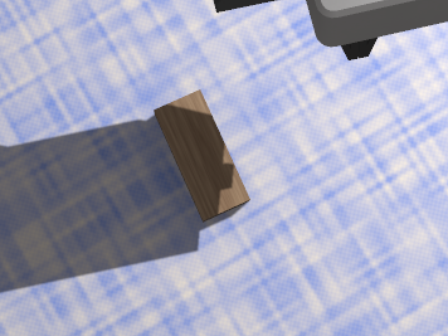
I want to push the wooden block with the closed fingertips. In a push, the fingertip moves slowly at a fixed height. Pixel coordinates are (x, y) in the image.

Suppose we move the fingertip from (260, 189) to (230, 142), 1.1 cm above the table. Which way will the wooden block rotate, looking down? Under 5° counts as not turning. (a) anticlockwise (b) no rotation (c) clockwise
b
